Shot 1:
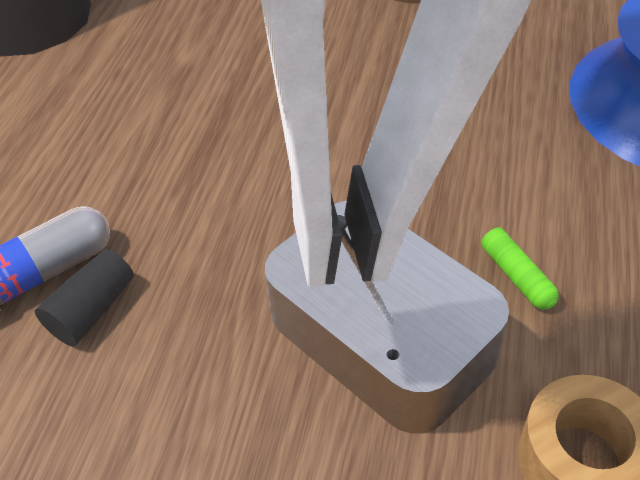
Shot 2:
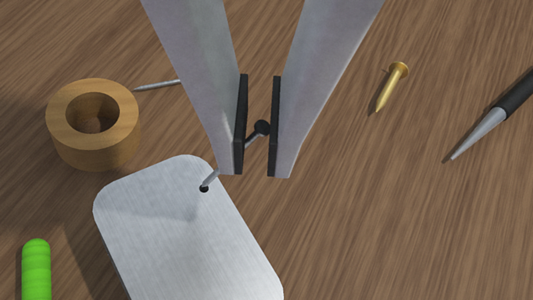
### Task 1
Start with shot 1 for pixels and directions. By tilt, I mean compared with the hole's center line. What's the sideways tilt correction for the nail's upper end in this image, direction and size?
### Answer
Right, 18°

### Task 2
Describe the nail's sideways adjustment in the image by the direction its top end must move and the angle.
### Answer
Right, 18°

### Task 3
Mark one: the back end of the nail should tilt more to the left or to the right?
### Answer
right

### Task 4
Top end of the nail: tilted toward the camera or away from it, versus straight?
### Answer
Toward

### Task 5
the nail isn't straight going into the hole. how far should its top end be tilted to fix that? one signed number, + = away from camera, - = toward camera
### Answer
+3°

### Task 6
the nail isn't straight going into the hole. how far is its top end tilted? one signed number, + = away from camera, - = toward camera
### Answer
-3°

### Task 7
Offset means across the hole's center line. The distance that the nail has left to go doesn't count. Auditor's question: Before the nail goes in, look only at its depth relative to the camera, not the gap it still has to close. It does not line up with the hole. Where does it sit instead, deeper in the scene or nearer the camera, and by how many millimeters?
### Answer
Deeper in the scene, 3.9 mm

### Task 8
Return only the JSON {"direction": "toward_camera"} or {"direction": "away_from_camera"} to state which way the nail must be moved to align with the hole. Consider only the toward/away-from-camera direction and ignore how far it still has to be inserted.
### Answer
{"direction": "toward_camera"}
